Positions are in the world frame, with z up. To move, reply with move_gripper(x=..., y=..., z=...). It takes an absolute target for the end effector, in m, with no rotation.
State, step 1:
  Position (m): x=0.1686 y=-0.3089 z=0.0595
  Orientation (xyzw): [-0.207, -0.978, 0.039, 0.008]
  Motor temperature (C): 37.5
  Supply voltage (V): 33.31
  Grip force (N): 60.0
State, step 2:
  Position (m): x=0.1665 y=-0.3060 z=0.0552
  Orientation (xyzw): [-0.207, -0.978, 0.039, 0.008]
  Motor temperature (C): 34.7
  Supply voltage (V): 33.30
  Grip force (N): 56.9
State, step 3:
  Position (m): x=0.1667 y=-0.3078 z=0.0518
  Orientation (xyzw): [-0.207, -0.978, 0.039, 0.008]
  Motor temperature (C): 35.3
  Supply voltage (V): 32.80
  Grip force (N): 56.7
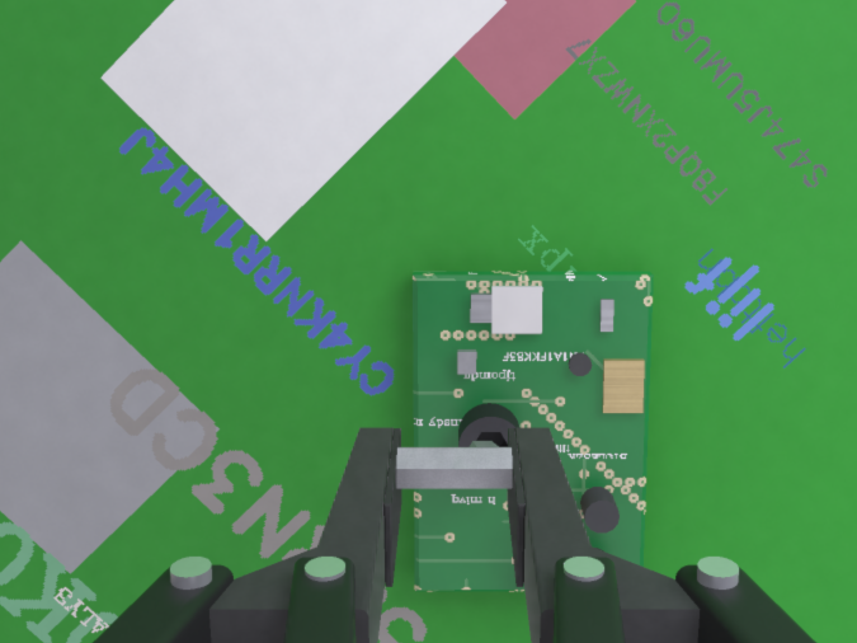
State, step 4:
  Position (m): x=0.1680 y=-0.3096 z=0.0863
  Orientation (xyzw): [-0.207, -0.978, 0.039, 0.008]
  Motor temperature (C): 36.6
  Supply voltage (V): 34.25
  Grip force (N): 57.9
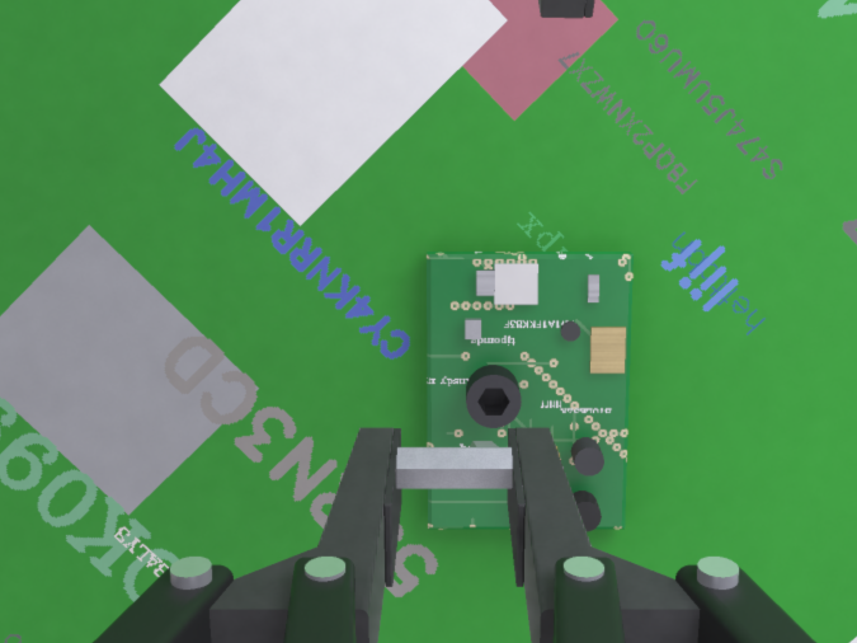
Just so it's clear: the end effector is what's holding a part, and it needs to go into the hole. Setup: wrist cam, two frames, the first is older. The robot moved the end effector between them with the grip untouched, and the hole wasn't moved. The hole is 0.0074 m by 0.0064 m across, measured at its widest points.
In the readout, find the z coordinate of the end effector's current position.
0.0863 m
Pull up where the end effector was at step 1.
x=0.1686 y=-0.3089 z=0.0595
